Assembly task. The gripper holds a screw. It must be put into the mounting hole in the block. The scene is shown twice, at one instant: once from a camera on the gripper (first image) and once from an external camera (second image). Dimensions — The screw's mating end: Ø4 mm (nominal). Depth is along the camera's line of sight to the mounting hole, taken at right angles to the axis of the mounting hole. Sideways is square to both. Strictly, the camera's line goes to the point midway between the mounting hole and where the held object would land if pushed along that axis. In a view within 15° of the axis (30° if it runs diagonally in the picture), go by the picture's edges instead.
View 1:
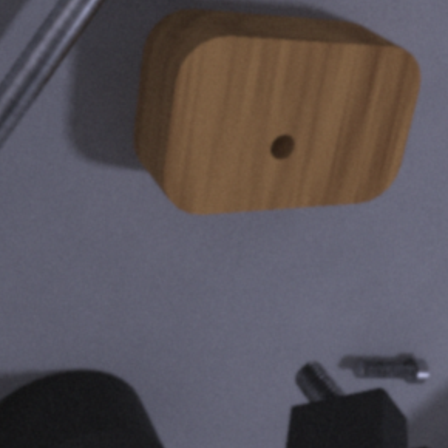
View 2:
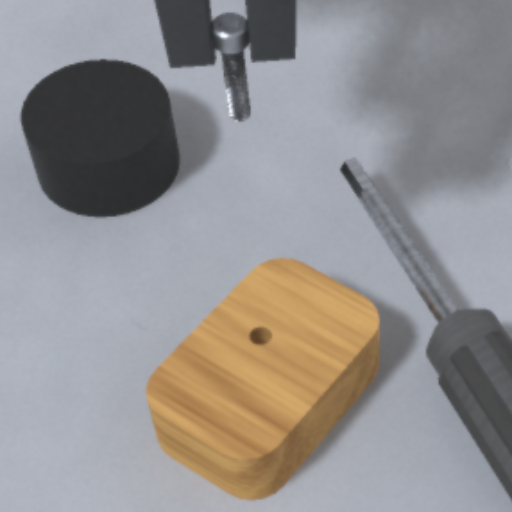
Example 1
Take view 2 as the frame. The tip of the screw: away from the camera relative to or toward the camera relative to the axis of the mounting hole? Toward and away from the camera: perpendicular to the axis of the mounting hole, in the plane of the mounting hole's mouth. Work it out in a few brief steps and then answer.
View 2: tip at (240, 114), mounting hole at (260, 335)
View 1: tip at (308, 373), mounting hole at (282, 147)
Let g be the gap along the axis, d the offset away from view 2's camera, and s the offset to the right in view 2
s ≈ 1.2 mm
In view 2 it looks 39.9 mm out along the axis: 0.6 g + 0.8 d = 39.9
In view 1 it looks 18.5 mm across the axis (down is positive): 0.99 d - 0.17 s = 18.5
Solving: g = 41.3 mm, d = 18.9 mm
Answer: Away
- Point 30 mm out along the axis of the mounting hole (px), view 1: (379, 233)
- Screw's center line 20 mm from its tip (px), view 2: (229, 26)
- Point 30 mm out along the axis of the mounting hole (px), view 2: (248, 235)
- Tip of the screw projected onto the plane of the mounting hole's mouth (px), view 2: (257, 261)
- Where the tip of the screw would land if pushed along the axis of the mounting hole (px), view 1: (188, 217)
